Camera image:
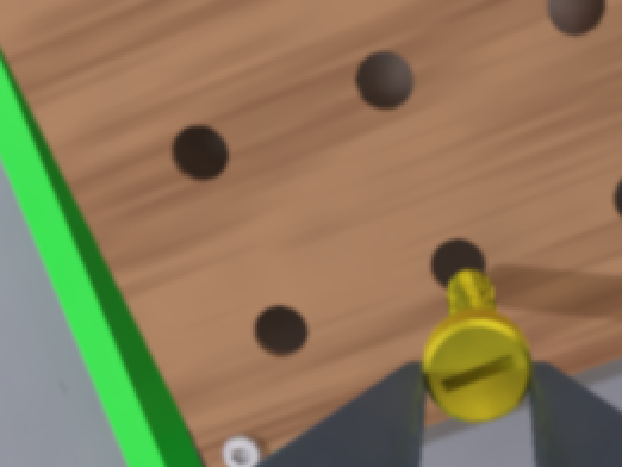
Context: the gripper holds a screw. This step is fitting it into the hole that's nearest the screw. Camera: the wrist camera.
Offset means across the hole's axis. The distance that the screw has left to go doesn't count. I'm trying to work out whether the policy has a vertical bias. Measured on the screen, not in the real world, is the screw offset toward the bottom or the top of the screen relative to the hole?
Bottom

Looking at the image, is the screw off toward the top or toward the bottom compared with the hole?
It's off toward the bottom of the image.

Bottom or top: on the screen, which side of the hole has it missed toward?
bottom

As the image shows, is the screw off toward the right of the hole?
Yes

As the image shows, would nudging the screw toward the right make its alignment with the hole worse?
Yes

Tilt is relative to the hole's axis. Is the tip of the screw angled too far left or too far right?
Too far left
